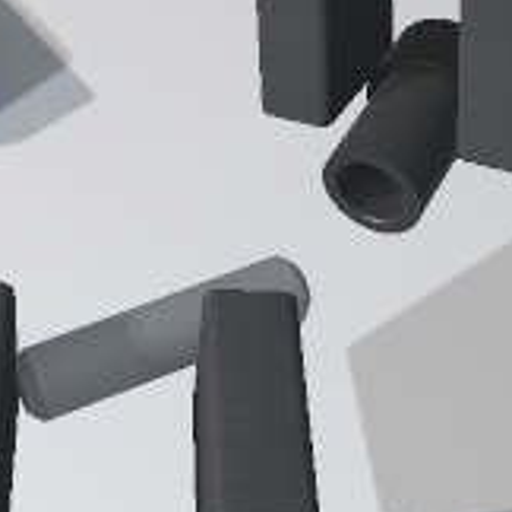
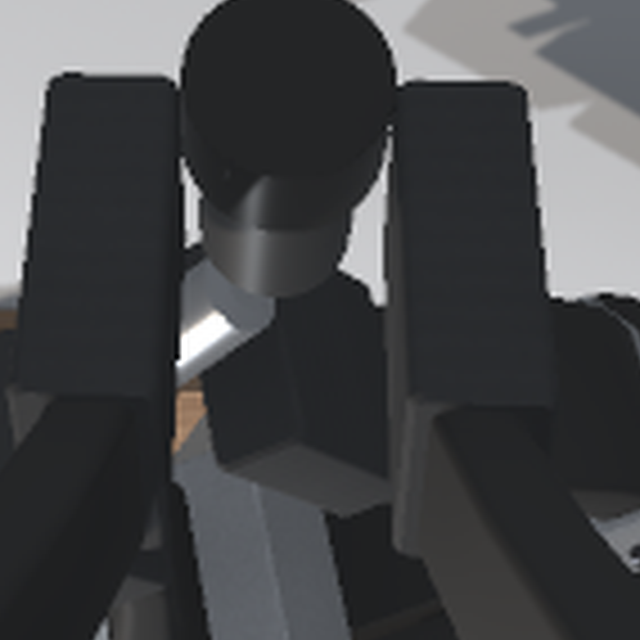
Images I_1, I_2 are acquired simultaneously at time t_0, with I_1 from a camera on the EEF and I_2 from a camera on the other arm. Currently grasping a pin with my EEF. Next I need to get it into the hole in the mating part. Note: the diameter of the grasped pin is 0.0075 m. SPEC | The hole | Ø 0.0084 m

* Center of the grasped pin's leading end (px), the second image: (249, 282)
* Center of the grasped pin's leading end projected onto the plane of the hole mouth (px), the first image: (358, 196)
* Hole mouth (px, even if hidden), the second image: (274, 223)
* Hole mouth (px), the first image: (370, 193)
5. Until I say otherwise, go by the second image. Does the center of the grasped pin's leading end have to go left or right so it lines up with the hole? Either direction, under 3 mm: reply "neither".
neither
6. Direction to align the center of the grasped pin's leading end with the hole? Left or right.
Right
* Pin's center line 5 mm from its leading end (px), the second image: (216, 306)
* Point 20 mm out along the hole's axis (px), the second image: (265, 320)
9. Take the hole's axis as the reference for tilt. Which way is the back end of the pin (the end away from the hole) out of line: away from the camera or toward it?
Toward it
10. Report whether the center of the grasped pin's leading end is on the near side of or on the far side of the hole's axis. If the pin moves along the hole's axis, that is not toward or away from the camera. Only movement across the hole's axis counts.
Far side
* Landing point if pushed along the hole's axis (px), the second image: (254, 209)
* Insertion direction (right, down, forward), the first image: [0.56, -0.55, 0.62]
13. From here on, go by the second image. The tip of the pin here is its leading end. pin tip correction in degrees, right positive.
-32
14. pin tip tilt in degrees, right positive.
32
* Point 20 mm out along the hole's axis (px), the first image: (288, 318)
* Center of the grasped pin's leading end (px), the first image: (299, 284)
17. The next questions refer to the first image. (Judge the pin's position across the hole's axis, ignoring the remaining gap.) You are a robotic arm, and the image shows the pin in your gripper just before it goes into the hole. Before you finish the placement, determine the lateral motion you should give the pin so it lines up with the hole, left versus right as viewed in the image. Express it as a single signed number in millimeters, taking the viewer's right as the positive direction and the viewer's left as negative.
+0.9 mm
